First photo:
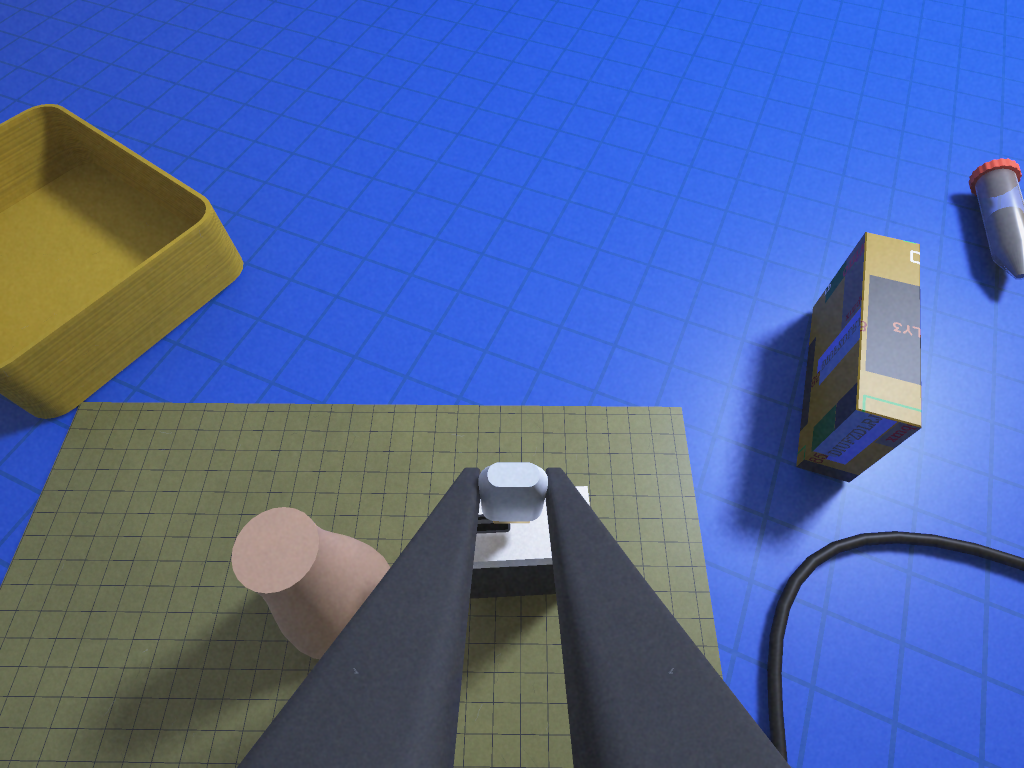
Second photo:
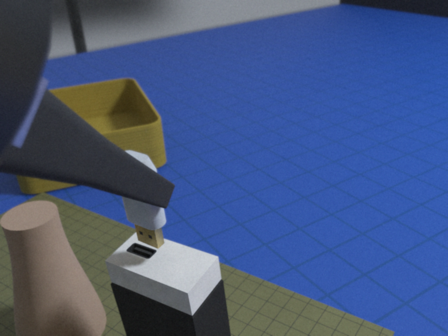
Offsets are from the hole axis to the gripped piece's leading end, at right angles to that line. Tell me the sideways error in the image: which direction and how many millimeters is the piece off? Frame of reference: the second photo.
Right, 5.1 mm

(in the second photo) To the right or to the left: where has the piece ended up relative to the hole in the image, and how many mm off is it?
To the right, 5.1 mm

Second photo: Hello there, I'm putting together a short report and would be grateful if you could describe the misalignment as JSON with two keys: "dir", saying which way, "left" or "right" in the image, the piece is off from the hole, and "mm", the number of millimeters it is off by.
{"dir": "right", "mm": 5.1}

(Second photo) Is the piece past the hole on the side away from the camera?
No

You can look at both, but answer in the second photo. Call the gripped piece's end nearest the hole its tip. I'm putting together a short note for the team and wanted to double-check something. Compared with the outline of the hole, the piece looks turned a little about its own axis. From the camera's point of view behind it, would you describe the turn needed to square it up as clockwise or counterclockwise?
Counterclockwise

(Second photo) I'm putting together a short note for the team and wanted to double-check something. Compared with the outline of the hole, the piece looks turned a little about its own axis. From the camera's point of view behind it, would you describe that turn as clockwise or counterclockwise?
Clockwise
